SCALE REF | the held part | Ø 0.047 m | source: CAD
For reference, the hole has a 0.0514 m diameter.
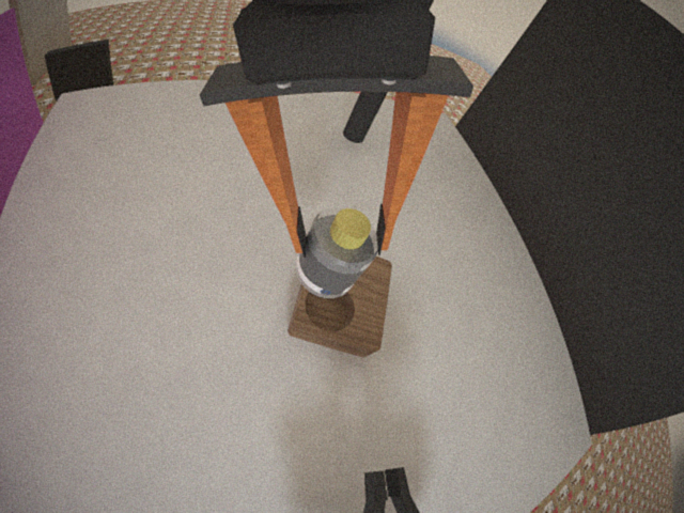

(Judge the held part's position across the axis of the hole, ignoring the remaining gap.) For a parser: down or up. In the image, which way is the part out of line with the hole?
up
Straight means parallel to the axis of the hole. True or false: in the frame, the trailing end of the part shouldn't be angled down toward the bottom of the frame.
False
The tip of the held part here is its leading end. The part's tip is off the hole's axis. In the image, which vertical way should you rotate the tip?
Up
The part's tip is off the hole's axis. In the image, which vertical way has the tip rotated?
Down
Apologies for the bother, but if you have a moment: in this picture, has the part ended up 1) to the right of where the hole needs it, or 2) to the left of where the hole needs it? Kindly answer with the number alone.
2
